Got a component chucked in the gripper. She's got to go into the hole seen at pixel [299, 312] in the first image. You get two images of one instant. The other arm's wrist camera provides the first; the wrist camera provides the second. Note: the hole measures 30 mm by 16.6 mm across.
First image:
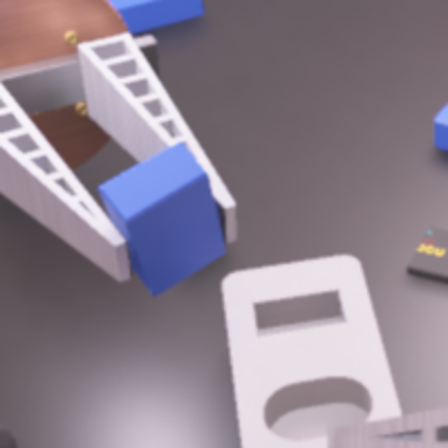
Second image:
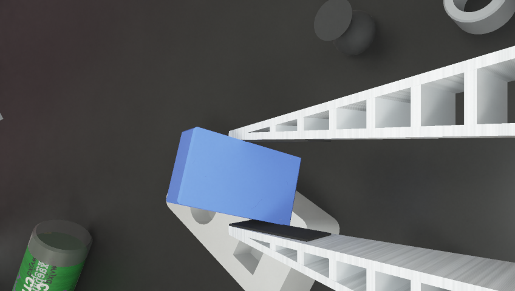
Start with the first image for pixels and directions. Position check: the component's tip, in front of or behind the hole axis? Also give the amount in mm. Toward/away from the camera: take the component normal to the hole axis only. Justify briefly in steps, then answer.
The first image: tip at [178, 260], hole at [299, 312]
The second image: tip at [286, 191], hole at [254, 239]
Let g be the gap along the axis, d the offset away from the first image's camera, and s the offset to the right in the first image
s ≈ -35.6 mm
In the first image it looks 22.4 mm out along the axis: 0.72 g + 0.69 d + 0.05 s = 22.4
In the second image it looks -14.9 mm out along the axis: 0.68 g - 0.6 d + 0.43 s = -14.9
Solving: g = 16.4 mm, d = 17.9 mm
Final answer: 17.9 mm behind
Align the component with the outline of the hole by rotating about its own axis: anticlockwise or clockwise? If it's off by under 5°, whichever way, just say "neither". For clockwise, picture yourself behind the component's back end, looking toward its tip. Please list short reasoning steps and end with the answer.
Across its tip, its midline runs from [144, 281] to [212, 239]
Matched to the hole, that would run from [138, 266] to [218, 254]
So it's rolled about 27° anticlockwise
Final answer: Clockwise
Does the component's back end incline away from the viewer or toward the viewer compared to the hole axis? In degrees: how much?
21° toward
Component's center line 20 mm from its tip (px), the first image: [169, 229]
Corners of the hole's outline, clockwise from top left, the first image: [252, 302], [338, 288], [347, 322], [257, 336]
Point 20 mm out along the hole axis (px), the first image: [292, 267]
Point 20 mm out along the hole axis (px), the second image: [224, 241]
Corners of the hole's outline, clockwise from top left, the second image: [255, 204], [277, 223], [252, 275], [232, 254]
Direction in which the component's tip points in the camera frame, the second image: [0.85, 0.26, 0.45]
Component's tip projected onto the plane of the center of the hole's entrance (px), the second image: [309, 193]
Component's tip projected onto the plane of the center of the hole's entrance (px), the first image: [188, 296]
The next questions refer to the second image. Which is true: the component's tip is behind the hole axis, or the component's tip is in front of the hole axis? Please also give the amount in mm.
33.8 mm in front
